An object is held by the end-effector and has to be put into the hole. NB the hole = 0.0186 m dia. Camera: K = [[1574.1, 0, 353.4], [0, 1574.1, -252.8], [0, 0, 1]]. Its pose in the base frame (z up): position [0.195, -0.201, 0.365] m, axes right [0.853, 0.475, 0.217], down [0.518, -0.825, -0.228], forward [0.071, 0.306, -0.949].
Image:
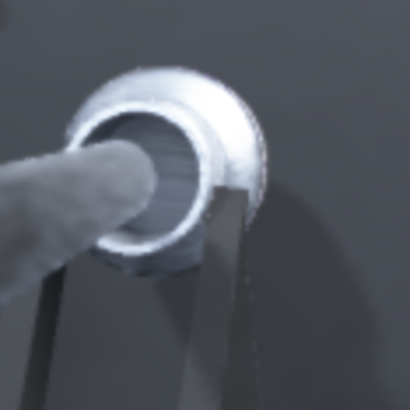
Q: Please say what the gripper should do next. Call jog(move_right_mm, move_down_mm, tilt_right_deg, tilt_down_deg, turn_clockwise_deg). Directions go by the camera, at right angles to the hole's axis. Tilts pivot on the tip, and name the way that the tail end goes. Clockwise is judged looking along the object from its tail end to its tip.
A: jog(0.0, 0.2, 0, -1, 0)

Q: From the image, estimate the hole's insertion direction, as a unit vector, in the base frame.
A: [0.17, 0.09, -0.98]

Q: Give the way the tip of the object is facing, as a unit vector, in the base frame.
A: [0.16, 0.11, -0.98]

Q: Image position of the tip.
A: (116,180)

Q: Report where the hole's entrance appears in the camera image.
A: (135,177)

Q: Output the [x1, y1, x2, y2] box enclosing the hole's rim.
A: [69, 110, 200, 245]

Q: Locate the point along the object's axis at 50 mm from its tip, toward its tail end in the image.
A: (55,207)

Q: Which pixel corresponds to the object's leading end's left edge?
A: (77,180)

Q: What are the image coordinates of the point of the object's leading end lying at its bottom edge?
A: (115,221)

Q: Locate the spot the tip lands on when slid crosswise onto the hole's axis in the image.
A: (116,182)

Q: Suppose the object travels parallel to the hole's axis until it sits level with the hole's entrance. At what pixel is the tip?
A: (135,175)
